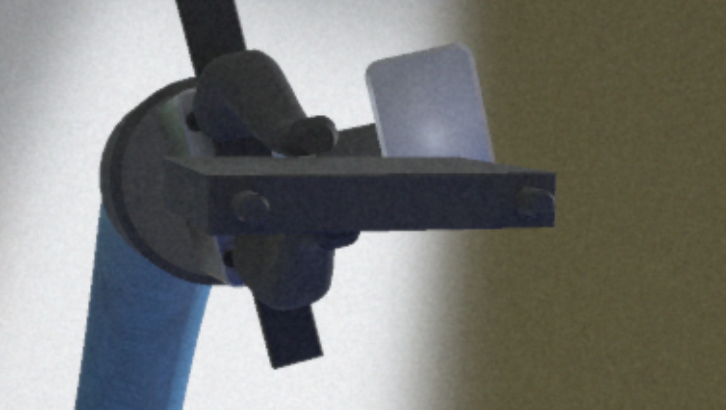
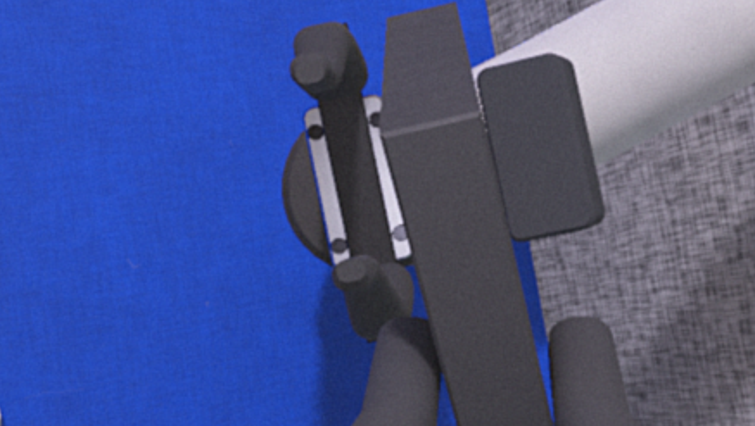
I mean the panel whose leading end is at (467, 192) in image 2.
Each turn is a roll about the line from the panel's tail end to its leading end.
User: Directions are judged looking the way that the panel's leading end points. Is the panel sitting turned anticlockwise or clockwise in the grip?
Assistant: Anticlockwise
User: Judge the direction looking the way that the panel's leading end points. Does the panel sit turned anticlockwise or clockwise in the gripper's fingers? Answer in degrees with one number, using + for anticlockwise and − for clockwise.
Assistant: +12
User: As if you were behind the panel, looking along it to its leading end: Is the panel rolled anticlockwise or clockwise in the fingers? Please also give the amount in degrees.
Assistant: Anticlockwise, 12°
